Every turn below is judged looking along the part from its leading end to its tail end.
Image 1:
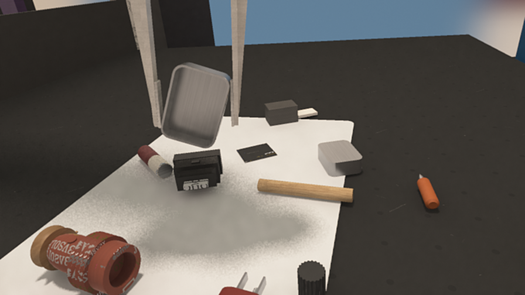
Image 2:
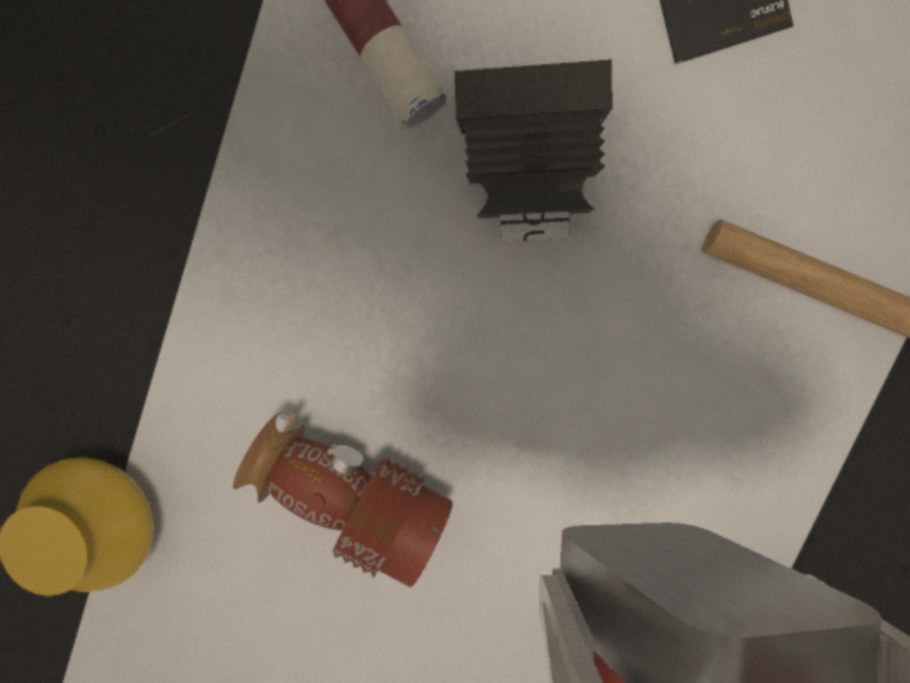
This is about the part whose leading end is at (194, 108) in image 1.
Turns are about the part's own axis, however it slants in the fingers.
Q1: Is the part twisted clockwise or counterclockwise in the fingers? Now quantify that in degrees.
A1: clockwise, 17 degrees
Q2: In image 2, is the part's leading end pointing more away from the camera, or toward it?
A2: away
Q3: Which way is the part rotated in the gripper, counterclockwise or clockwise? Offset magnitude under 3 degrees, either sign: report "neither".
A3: clockwise
